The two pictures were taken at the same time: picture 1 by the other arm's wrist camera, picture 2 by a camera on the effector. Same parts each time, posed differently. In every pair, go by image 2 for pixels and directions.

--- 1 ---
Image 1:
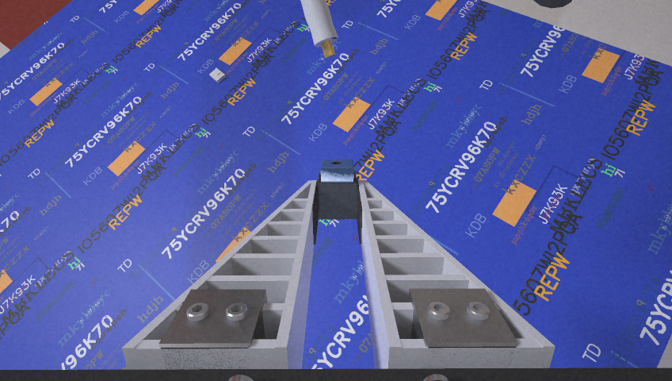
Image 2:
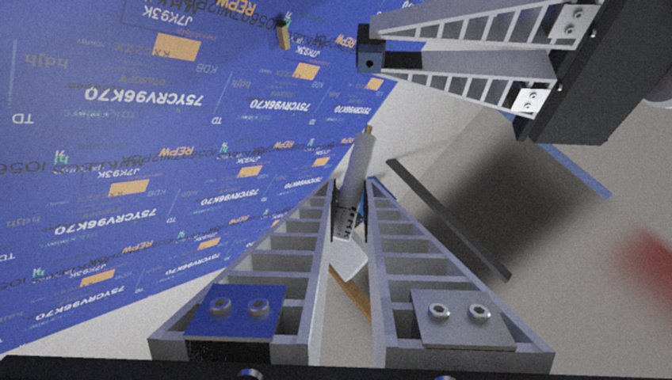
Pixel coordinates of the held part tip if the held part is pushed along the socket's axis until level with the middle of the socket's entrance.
[373, 67]
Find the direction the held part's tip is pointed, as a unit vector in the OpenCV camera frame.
[0.26, -0.94, 0.23]

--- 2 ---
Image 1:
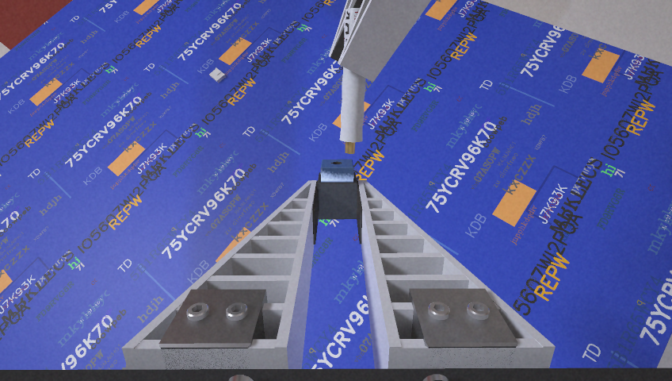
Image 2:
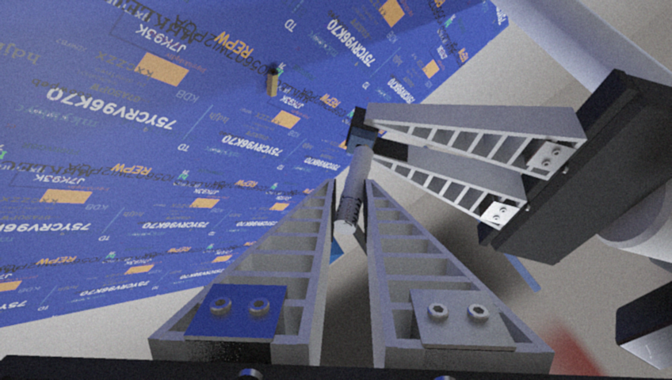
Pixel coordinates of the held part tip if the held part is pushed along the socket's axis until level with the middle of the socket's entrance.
[366, 140]
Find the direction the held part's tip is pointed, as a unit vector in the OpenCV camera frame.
[0.22, -0.69, 0.69]

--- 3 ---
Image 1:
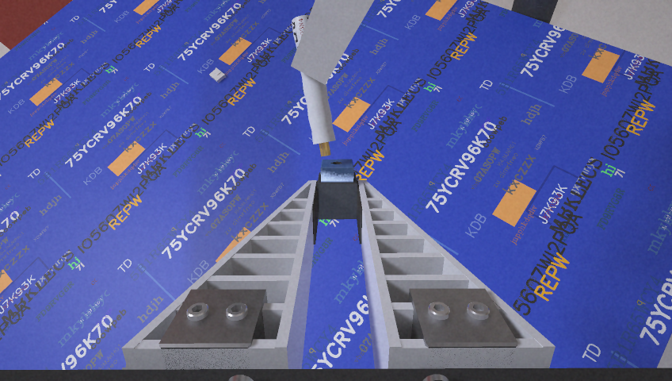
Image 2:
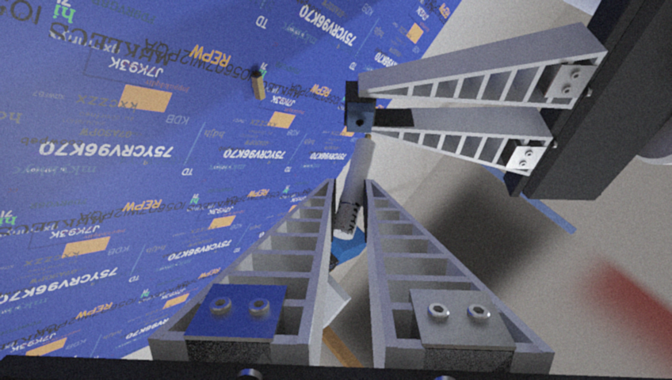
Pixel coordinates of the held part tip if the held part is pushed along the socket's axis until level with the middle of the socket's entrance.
[368, 129]
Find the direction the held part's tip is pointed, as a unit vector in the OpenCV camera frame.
[0.25, -0.84, 0.49]
